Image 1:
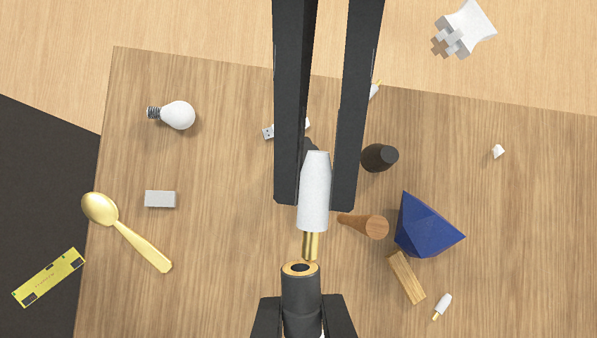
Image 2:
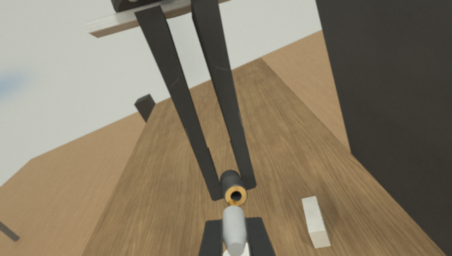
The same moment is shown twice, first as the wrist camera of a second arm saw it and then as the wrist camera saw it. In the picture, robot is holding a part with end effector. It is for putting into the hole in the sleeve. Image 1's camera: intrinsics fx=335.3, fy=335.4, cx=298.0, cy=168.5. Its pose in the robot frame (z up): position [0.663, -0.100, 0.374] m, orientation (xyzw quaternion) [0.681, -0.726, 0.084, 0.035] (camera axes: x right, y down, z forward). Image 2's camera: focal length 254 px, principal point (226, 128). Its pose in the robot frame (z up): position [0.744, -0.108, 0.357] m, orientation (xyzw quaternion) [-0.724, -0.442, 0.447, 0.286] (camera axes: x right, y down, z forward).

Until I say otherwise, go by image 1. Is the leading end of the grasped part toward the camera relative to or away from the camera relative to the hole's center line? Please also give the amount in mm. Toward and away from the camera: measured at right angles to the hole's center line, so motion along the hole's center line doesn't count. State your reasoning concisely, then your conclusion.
Image 1: tip at (309, 258), hole at (300, 267)
Image 2: tip at (232, 203), hole at (236, 196)
Let g be the gap along the axis, d the offset away from image 1's camera, and s the offset to the right in image 1
s ≈ 3.0 mm
In image 1 it looks 2.6 mm out along the axis: 0.91 g + 0.42 d - 0.01 s = 2.6
In image 2 it looks 2.8 mm out along the axis: 0.47 g + 0.88 d - 0.05 s = 2.8
Solving: g = 1.8 mm, d = 2.4 mm
So: away, 2.4 mm

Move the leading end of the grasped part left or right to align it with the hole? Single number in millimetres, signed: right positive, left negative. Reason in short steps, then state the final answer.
Tip at (309, 258), hole at (300, 267)
Gap along the axis ≈ 1.7 mm
Pushed straight in, it lands at (309, 264)
Its miss has a component of 9.2 px right
Scale that way ≈ 3.09 px/mm
Offset = 9.2 / 3.09 = 3.0 mm
So: -3.0

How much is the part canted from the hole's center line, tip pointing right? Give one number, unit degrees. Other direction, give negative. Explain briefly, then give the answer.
Tip at (309, 258)
30 mm back along its center line: (317, 168)
If it were straight, that would be at (305, 168)
The difference has a component of 11.3 px right
At about 3.2 px/mm, that's 11.3 / 3.2 = 3.5 mm
Its tail end leans asin(3.5 / 30) = 7° that way, so its tip points left
So: -7

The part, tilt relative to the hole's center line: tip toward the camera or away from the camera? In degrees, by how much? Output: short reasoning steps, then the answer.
If it were straight, the part would be seen about 66° from end-on
It's seen about 66° from end-on
Its tail end leans 66 - 66 = 0°
So: 0°
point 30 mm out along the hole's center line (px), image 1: (296, 175)
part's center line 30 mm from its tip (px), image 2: (235, 240)
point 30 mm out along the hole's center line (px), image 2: (248, 229)
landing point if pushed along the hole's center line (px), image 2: (231, 201)
